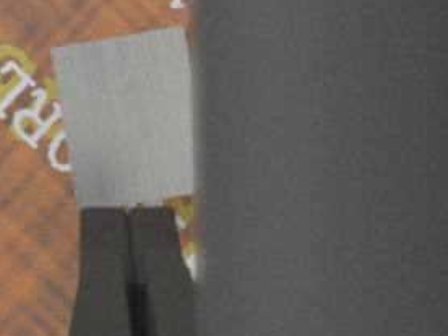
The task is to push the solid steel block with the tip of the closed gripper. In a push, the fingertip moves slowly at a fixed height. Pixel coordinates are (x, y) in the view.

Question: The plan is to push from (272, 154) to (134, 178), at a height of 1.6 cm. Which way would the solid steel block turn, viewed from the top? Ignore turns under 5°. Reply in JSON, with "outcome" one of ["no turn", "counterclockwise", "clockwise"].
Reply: {"outcome": "clockwise"}

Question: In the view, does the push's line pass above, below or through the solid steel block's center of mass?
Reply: Below it

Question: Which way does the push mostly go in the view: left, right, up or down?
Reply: left
